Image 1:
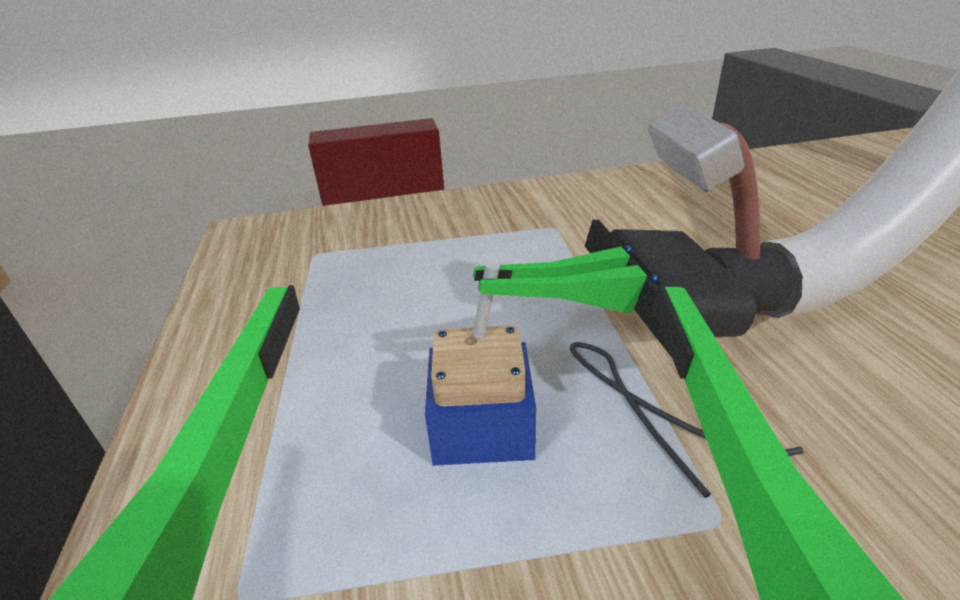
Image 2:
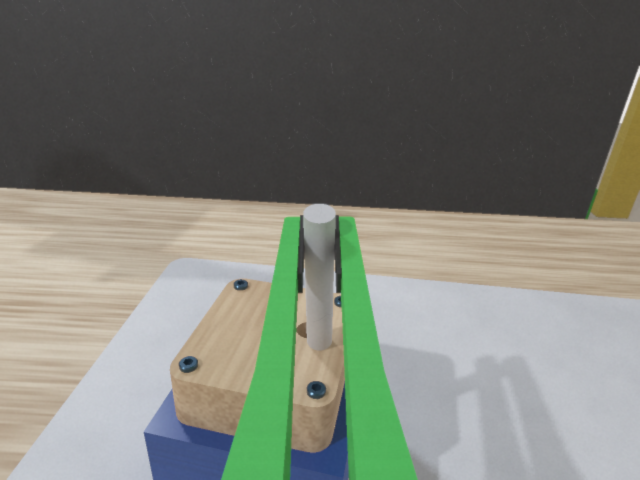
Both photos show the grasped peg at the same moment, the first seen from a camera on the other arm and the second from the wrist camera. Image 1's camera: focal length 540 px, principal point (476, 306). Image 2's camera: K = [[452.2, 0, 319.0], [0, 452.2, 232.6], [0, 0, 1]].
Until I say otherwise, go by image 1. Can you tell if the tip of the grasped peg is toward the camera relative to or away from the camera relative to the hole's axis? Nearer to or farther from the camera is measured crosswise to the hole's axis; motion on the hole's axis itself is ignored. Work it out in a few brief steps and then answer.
Image 1: lower end at (478, 334), hole at (470, 341)
Image 2: lower end at (319, 340), hole at (308, 330)
Let g be the gap along the axis, d the offset away from image 1's camera, and s the offset to the right in image 1
s ≈ 5.0 mm
In image 1 it looks 3.5 mm out along the axis: 0.78 g + 0.63 d - 0.01 s = 3.5
In image 2 it looks 3.5 mm across the axis (right is positive): 0.98 d - 0.18 s = 3.5
Solving: g = 0.9 mm, d = 4.5 mm
Answer: away
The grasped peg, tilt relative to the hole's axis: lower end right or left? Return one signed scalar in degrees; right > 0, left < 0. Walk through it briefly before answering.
Lower end at (478, 334)
30 mm back along its center line: (486, 294)
If it were straight, that would be at (476, 294)
The difference has a component of 10.6 px right
At about 1.71 px/mm, that's 10.6 / 1.71 = 6.2 mm
Its tail end leans asin(6.2 / 30) = 12° that way, so its lower end points left
Answer: -12
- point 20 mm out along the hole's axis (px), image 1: (468, 314)
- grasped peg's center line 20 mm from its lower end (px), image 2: (319, 296)
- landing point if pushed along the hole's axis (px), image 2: (319, 342)
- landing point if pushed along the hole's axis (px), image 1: (478, 335)
